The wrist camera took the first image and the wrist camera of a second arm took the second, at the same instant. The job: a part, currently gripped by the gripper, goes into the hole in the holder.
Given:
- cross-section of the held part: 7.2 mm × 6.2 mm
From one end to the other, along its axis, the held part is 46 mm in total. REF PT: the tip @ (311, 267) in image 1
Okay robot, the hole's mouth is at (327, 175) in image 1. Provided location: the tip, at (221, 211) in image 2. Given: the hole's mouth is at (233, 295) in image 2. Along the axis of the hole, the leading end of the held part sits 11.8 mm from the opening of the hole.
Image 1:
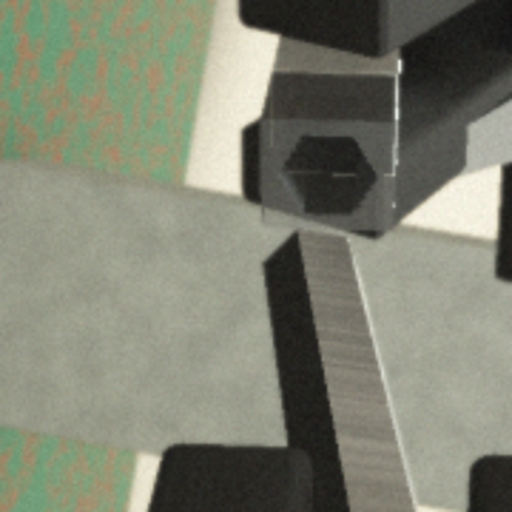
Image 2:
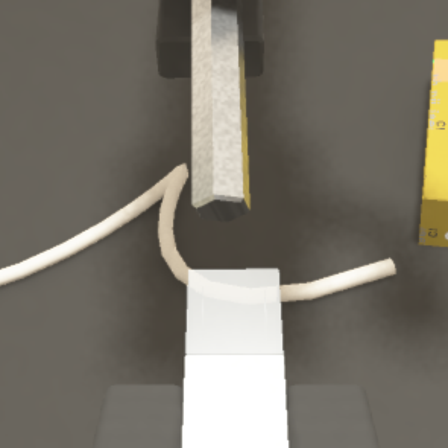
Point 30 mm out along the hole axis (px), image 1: (299, 400)
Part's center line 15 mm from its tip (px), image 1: (335, 392)
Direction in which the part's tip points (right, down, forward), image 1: [-0.12, -0.42, 0.90]
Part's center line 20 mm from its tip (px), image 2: (218, 75)
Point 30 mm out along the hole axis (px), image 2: (232, 98)
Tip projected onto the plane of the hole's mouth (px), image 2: (221, 297)
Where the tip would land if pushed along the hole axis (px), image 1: (321, 191)
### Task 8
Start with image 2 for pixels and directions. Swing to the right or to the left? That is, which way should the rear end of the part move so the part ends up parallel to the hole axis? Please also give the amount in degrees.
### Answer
1° right
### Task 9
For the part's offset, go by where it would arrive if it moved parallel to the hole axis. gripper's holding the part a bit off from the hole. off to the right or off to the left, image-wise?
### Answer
to the left
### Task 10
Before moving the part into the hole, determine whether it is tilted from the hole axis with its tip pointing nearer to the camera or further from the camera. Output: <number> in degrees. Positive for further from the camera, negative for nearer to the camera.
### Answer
+10
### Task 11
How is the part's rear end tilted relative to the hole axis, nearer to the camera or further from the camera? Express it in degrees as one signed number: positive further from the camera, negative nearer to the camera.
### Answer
-10
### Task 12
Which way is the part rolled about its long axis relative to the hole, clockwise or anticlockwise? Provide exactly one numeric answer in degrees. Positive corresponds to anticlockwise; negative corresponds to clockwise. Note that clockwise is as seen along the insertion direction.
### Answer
-13
